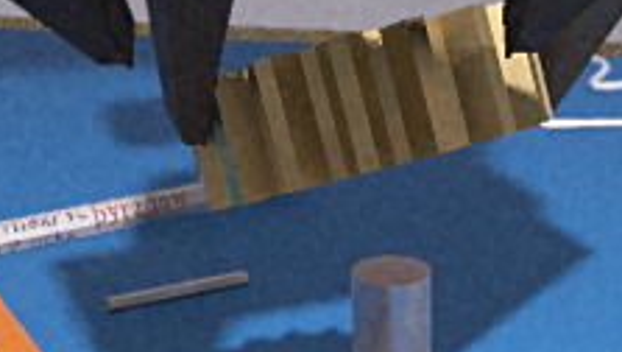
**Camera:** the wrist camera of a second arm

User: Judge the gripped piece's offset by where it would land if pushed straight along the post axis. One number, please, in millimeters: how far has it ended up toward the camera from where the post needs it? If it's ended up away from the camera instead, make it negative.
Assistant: +2.7 mm

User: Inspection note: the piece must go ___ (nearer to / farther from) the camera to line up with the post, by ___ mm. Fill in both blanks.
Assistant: Farther from, 2.7 mm

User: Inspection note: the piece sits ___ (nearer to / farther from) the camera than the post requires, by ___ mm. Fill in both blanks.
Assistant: Nearer to, 2.7 mm

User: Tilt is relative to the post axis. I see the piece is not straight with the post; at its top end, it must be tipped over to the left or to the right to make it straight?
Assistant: It must be tipped to the right.

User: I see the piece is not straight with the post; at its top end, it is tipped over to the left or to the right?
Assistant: It is tipped to the left.

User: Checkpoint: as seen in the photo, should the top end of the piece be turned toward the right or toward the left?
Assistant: right

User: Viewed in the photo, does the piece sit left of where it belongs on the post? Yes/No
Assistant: Yes

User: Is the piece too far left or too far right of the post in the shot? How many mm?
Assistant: Left, 1.7 mm

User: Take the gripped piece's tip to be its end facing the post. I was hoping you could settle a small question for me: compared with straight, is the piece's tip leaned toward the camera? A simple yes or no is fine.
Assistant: Yes

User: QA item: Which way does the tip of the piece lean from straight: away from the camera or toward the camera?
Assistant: The tip leans 16° toward the camera.
